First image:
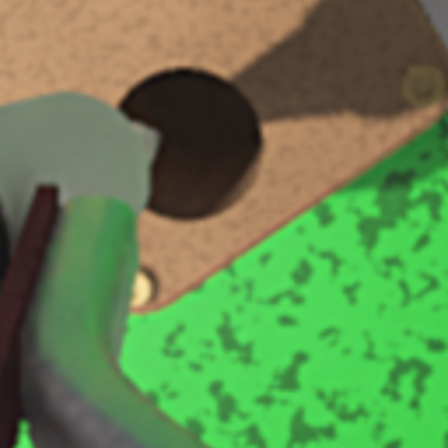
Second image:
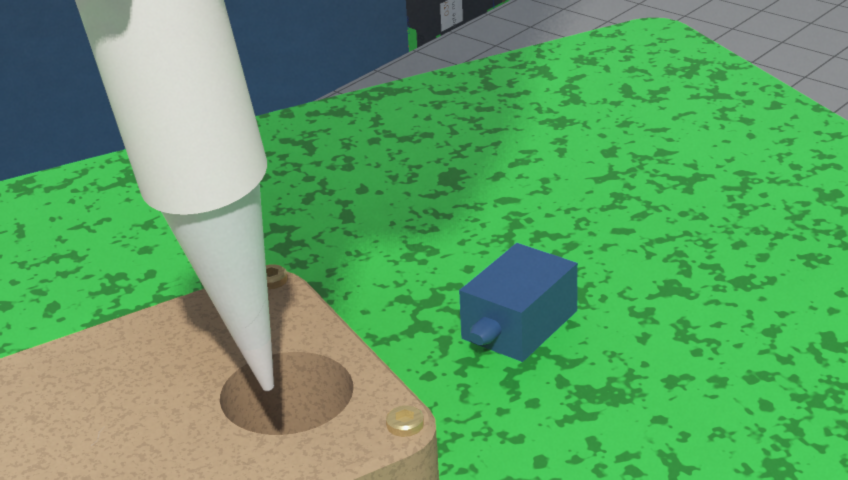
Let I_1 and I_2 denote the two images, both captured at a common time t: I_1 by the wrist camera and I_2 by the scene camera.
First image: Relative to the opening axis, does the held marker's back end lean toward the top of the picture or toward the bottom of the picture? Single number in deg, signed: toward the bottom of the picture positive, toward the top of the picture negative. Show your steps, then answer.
Leading end at (153, 137)
50 mm back along its center line: (39, 187)
If it were straight, that would be at (95, 235)
The difference has a component of 45.7 px toward the top of the picture
At about 9.95 px/mm, that's 45.7 / 9.95 = 4.6 mm
Its back end leans asin(4.6 / 50) = 5° that way, so its leading end points toward the bottom of the picture
Answer: -5
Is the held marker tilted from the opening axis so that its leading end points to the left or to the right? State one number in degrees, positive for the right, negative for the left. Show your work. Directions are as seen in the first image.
Leading end at (153, 137)
50 mm back along its center line: (39, 187)
If it were straight, that would be at (95, 235)
The difference has a component of 54.7 px to the left
At about 10.05 px/mm, that's 54.7 / 10.05 = 5.4 mm
Its back end leans asin(5.4 / 50) = 6° that way, so its leading end points to the right
Answer: 6
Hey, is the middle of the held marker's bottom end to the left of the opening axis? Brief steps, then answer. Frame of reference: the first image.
Leading end at (153, 137), opening at (185, 145)
Gap along the axis ≈ 3.9 mm
Pushed straight in, it lands at (156, 131)
Its miss has a component of 28.3 px to the left
Scale that way ≈ 7.49 px/mm
Offset = 28.3 / 7.49 = 3.8 mm
Answer: yes
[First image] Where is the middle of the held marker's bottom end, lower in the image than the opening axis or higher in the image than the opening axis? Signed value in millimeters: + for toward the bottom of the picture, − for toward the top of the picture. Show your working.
Leading end at (153, 137), opening at (185, 145)
Gap along the axis ≈ 3.9 mm
Pushed straight in, it lands at (156, 131)
Its miss has a component of 13.5 px toward the top of the picture
Scale that way ≈ 7.41 px/mm
Offset = 13.5 / 7.41 = 1.8 mm
Answer: -1.8
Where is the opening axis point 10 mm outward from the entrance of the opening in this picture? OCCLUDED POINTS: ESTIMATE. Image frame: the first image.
(177, 160)
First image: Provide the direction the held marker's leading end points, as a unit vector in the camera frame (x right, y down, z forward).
[0.10, -0.06, 0.99]
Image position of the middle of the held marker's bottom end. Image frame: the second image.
(268, 386)
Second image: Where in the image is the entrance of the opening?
(286, 391)
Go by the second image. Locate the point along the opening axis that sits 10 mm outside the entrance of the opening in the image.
(279, 339)
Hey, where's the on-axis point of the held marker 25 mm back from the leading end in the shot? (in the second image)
(229, 260)
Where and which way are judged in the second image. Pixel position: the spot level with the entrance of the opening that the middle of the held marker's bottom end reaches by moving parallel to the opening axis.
(270, 406)
